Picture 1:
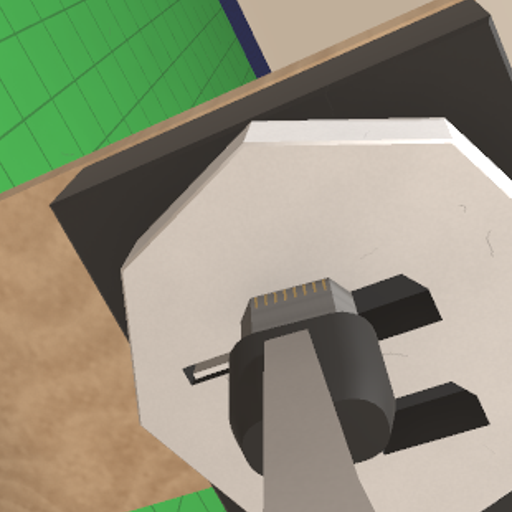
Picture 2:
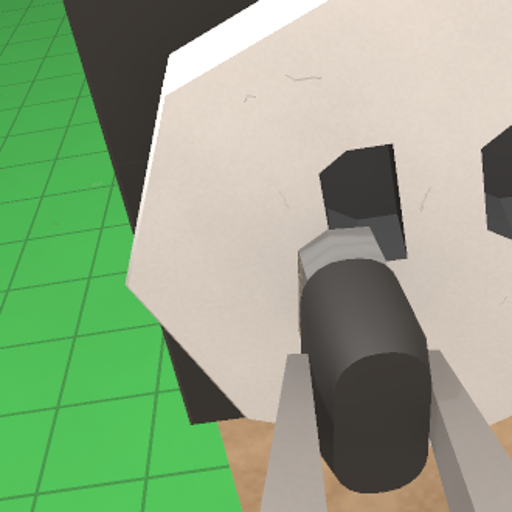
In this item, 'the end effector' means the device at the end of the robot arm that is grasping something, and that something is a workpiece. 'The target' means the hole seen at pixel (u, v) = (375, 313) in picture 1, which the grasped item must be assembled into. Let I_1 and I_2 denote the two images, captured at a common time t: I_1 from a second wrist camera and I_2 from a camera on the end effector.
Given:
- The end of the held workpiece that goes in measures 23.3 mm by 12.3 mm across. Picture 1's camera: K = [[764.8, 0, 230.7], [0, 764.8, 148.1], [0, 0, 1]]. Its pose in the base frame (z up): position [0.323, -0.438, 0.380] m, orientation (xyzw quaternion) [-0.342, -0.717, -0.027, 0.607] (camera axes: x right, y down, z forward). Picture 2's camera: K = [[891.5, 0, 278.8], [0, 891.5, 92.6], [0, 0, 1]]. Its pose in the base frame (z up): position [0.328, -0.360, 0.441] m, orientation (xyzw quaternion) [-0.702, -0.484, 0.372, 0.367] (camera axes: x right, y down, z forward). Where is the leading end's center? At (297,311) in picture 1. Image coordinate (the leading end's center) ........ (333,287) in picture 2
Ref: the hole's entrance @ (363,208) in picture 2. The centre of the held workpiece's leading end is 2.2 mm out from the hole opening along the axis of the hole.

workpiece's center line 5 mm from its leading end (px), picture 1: (299,326)
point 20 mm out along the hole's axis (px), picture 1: (379,371)
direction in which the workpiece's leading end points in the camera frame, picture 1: [-0.01, -0.40, 0.92]
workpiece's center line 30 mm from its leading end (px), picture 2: (373,402)
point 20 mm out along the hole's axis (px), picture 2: (376,285)
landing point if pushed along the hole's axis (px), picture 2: (332,279)
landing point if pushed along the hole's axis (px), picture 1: (297,305)

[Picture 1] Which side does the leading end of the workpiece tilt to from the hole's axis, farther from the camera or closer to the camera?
closer

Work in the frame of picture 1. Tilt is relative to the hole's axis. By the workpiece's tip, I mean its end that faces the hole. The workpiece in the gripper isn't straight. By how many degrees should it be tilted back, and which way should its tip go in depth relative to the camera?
5°, tip away from the camera

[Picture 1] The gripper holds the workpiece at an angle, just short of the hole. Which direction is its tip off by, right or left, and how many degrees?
Left, 8 degrees

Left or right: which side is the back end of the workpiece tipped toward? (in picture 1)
Right

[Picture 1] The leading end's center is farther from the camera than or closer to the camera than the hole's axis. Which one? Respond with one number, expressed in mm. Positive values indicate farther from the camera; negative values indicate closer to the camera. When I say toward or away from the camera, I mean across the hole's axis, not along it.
-0.8

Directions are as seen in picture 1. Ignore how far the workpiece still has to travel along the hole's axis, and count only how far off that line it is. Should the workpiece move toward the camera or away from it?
away

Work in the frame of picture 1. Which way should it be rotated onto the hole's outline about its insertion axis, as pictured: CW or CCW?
CCW

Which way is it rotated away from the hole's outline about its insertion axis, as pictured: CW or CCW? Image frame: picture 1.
CW

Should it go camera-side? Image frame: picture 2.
Yes.

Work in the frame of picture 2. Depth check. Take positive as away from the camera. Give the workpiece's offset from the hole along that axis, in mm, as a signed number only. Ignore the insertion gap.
+14.1

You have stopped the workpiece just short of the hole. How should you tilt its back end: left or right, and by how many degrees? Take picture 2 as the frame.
Left, 8°

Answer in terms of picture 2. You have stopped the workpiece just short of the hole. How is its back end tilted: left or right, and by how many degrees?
Right, 8°
